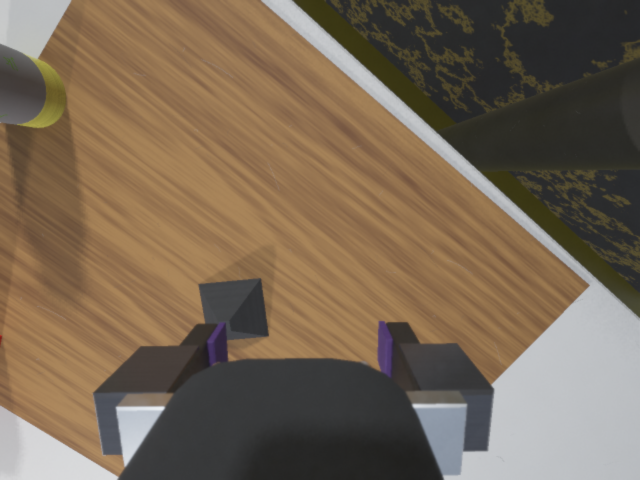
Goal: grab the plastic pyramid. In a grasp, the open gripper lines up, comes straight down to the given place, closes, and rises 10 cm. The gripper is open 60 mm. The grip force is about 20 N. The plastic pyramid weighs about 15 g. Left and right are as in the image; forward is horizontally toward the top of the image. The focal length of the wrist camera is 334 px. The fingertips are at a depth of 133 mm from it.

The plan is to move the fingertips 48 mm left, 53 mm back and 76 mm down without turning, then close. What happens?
The fingers miss it, and close on air.

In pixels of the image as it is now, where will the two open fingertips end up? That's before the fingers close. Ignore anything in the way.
[188, 358] and [280, 358]

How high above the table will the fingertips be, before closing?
14 mm
